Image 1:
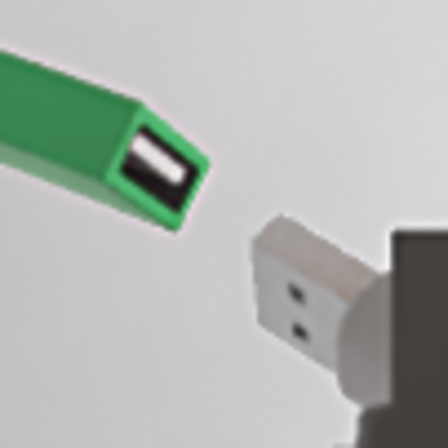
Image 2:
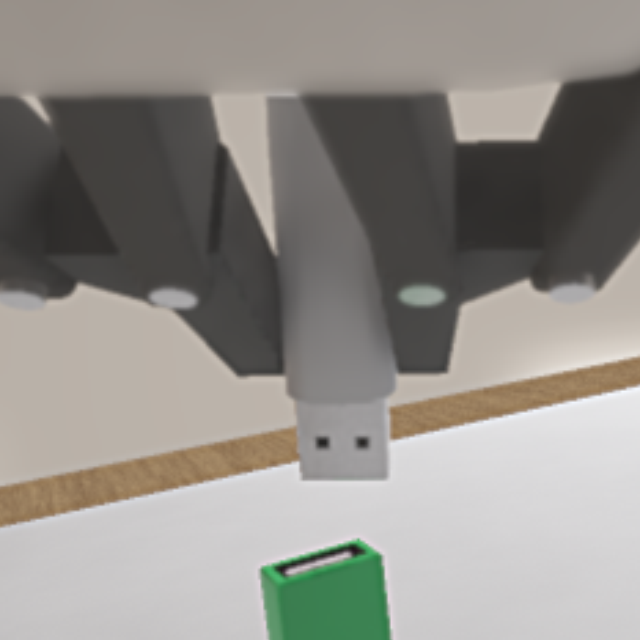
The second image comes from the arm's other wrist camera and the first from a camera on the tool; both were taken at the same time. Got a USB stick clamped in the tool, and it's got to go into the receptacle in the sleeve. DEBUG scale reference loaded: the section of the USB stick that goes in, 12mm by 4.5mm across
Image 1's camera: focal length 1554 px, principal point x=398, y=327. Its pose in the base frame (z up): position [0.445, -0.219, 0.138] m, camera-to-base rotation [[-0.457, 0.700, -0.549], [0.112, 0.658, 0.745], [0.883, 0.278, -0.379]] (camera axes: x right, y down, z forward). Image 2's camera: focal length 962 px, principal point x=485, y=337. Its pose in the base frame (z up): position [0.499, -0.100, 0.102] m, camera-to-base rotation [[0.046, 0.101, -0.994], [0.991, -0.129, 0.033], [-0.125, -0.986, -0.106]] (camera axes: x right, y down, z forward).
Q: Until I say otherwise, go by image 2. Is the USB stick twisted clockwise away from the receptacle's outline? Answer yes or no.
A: Yes

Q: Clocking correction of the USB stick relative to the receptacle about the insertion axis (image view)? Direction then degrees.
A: CCW 30 deg

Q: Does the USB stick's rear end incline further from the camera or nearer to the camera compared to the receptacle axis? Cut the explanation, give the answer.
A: Nearer

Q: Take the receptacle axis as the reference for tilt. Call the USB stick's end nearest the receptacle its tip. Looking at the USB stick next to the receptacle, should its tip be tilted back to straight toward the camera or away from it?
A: Its tip should be tilted back toward the camera.

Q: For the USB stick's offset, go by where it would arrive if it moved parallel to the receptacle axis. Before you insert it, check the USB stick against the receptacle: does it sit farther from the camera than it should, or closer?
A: Closer

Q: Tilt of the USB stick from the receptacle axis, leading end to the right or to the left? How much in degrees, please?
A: 3° left

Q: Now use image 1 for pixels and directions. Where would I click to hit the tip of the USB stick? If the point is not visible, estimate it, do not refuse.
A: x=268, y=269

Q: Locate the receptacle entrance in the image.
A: x=160, y=170

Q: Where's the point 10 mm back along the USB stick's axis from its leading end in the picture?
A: x=350, y=321

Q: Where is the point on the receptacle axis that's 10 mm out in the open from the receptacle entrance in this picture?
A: x=247, y=204

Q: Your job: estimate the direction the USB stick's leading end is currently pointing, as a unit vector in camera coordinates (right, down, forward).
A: [-0.78, -0.49, 0.40]

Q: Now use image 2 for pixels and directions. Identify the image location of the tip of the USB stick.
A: x=346, y=474

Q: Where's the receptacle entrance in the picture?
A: x=320, y=559

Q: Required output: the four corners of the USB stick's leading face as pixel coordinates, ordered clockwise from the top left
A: x=305, y=467, x=391, y=466, x=389, y=480, x=300, y=482

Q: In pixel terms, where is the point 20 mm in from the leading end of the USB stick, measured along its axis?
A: x=338, y=335

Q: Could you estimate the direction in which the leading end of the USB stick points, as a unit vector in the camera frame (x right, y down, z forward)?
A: [0.01, 0.95, 0.31]

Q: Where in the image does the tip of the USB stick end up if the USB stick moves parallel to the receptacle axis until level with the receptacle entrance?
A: x=357, y=562

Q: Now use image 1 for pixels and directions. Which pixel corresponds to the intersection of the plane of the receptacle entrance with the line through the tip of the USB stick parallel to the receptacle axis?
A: x=158, y=225
